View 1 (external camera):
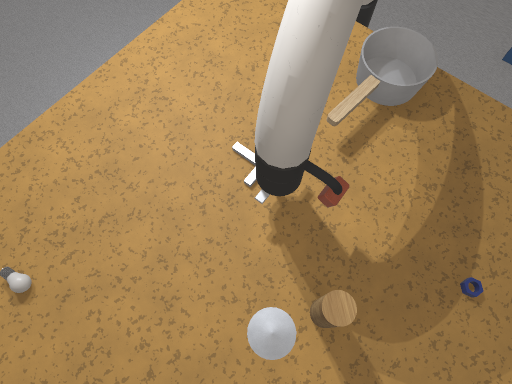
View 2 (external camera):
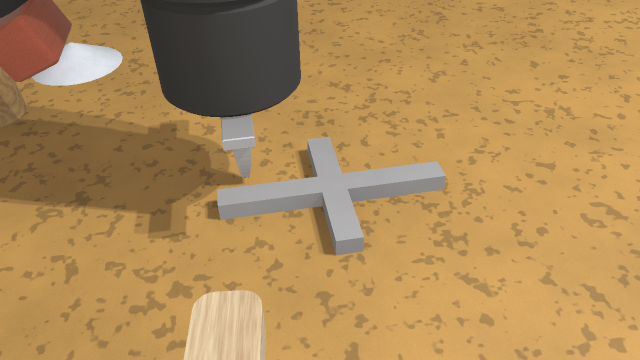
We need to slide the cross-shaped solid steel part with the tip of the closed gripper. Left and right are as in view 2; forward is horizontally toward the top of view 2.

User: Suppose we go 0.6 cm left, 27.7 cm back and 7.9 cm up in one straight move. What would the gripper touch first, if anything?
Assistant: The cross-shaped solid steel part
